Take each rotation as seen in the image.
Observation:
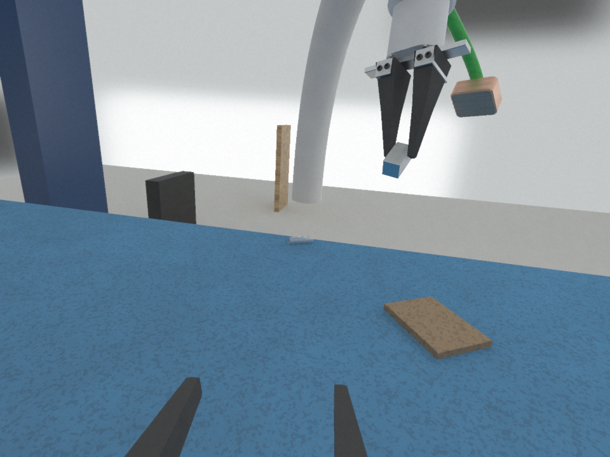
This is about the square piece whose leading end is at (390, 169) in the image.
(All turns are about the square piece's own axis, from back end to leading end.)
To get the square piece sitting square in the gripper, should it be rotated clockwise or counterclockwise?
Counterclockwise
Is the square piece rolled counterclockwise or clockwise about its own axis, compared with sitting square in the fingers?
Clockwise
